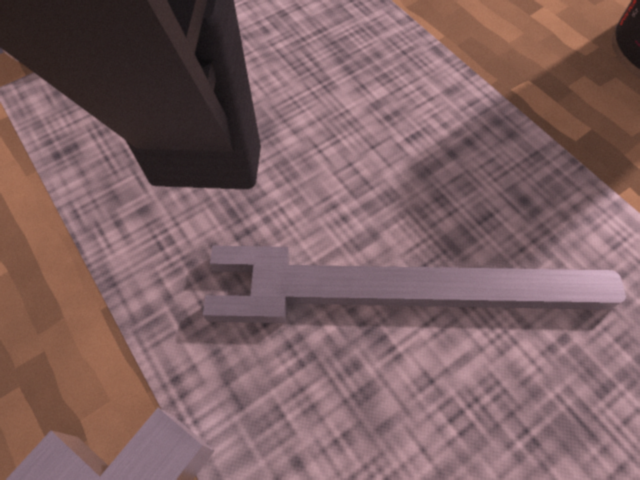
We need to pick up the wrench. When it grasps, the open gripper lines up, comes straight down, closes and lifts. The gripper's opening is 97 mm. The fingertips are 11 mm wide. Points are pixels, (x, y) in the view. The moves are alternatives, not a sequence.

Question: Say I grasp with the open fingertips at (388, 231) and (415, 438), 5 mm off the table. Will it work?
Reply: Yes.

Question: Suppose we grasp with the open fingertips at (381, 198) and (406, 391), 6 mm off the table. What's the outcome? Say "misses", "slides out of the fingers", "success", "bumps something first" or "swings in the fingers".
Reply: success

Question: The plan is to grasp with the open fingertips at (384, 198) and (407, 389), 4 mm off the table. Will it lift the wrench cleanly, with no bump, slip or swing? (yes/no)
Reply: yes

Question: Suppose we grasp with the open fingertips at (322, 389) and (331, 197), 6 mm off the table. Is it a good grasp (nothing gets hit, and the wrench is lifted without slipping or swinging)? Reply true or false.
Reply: true

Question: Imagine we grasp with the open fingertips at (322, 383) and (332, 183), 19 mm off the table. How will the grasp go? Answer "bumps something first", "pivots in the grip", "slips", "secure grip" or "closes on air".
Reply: closes on air

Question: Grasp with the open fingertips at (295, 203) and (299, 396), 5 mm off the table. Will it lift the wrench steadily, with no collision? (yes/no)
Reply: yes

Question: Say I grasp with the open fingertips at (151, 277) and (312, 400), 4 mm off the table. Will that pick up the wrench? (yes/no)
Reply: no

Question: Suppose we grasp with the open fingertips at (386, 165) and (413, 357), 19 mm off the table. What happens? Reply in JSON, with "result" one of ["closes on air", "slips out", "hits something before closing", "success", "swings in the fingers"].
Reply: {"result": "closes on air"}

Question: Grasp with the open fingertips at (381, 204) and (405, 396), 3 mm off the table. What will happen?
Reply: It's held firmly, and lifts cleanly.
